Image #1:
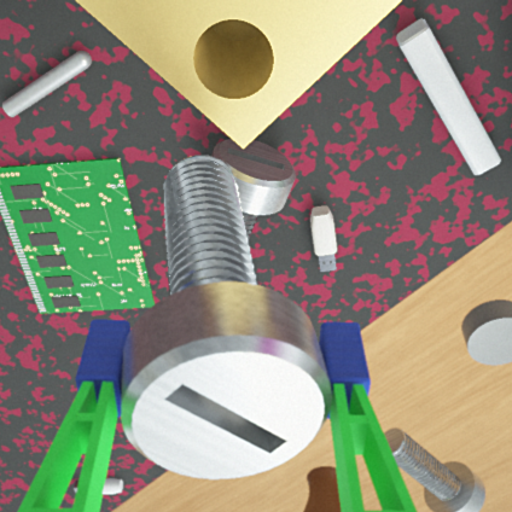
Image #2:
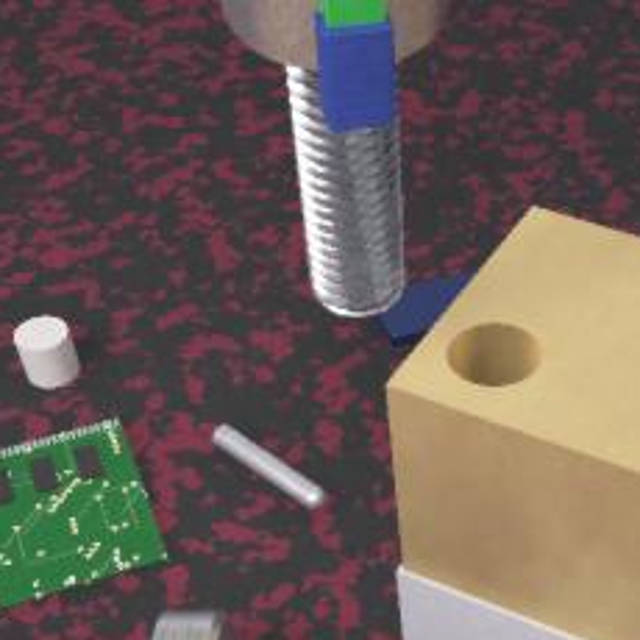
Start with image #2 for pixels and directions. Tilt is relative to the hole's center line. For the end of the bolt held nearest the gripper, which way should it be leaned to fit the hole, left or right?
left

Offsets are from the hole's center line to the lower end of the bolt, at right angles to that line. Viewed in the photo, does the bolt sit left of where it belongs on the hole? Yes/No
Yes

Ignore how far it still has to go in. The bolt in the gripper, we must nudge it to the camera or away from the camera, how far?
To the camera, 2.3 mm.

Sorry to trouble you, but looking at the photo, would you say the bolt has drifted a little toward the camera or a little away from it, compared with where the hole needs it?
away

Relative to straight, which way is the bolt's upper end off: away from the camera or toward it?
Its upper end is off toward the camera.
